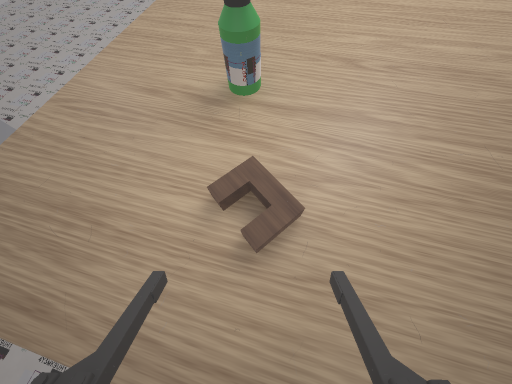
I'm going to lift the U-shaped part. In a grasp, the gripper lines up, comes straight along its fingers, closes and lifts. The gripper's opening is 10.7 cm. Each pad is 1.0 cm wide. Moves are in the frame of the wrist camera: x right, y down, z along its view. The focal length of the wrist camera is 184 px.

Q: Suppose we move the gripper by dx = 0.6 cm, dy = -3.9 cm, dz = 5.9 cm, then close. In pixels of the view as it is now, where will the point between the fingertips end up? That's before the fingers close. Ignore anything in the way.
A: (255, 208)

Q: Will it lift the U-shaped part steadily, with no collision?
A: Yes

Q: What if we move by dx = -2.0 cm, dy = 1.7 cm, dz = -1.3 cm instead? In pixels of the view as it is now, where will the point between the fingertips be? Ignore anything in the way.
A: (212, 315)

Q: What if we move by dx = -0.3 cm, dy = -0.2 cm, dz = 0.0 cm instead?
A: (242, 273)
